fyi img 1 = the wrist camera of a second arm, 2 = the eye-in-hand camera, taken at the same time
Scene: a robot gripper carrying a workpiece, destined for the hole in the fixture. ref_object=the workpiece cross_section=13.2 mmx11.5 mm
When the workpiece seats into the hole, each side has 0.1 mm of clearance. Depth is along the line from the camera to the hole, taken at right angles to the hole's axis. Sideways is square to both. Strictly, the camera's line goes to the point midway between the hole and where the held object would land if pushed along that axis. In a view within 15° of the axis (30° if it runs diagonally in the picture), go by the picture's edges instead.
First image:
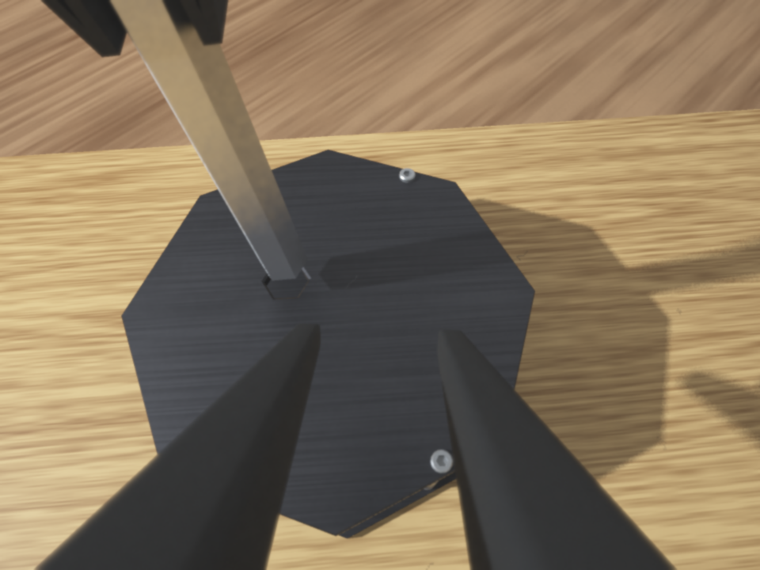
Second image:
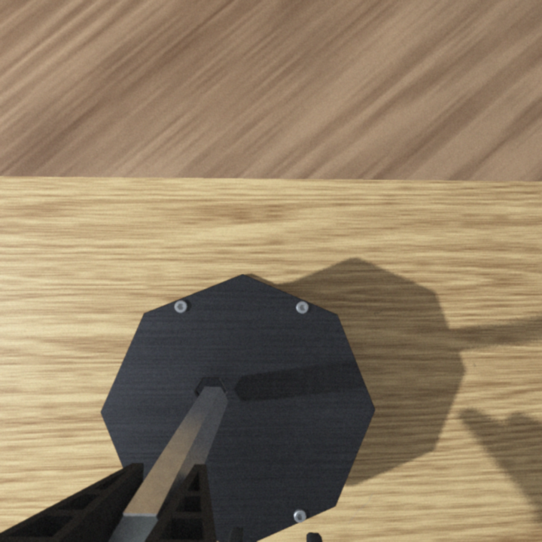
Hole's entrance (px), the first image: (286, 279)
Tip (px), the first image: (284, 262)
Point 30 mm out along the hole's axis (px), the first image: (265, 221)
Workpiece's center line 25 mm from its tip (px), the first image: (258, 208)
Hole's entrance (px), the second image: (211, 391)
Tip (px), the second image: (212, 400)
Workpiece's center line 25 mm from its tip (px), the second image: (202, 421)
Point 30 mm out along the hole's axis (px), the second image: (204, 414)
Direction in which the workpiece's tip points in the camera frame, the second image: [0.01, 0.02, 1.00]
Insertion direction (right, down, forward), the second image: [-0.07, 0.02, 1.00]
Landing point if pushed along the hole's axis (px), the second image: (214, 393)
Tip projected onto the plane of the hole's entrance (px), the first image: (291, 280)

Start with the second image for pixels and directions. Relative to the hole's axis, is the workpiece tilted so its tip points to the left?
No

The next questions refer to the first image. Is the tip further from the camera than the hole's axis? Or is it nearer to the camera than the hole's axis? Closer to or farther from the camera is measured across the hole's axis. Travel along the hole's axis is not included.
Nearer

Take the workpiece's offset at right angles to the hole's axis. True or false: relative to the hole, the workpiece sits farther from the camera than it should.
False
